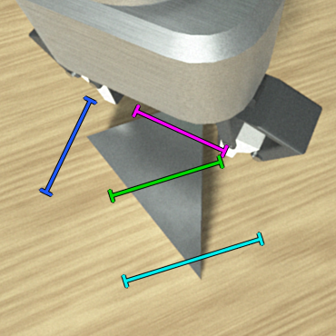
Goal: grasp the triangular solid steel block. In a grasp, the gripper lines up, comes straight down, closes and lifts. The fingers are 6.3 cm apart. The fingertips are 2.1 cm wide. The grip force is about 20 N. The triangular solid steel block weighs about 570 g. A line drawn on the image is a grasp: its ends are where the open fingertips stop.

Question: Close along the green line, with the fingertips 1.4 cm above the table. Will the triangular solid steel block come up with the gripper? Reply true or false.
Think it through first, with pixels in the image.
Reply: Open fingertips: (111, 195) and (220, 161)
Way in: clear.
The fingers overlap it by 0.9 cm from their tips.
Width at the pads: 4.9 cm
Once gripped, the pads press on it about 20° from head-on.
Weight: about 570 g
Center of mass: (164, 169), 0.6 cm horizontally from the middle of where it's gripped
The pads can hold that.
Answer: true
